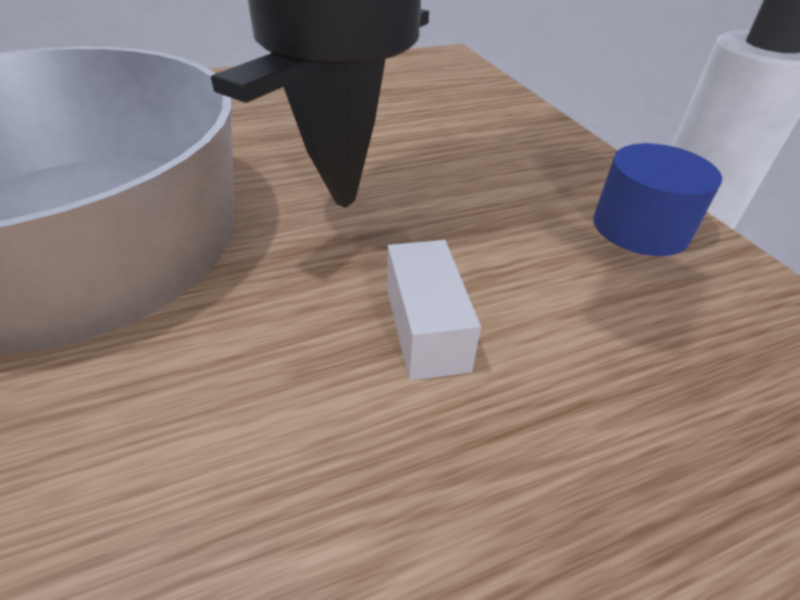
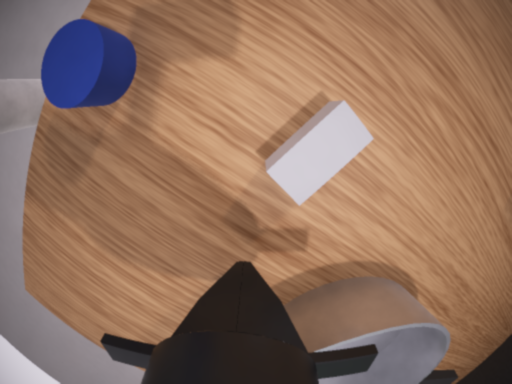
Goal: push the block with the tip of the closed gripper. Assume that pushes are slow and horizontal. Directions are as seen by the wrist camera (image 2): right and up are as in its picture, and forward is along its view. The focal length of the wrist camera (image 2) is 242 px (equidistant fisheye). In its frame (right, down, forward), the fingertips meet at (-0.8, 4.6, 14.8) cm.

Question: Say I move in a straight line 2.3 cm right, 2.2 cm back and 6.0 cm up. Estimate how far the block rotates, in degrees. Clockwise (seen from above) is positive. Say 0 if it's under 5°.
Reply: 7

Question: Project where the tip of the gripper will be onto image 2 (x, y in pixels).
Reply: (284, 164)

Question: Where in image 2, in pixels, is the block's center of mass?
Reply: (316, 149)
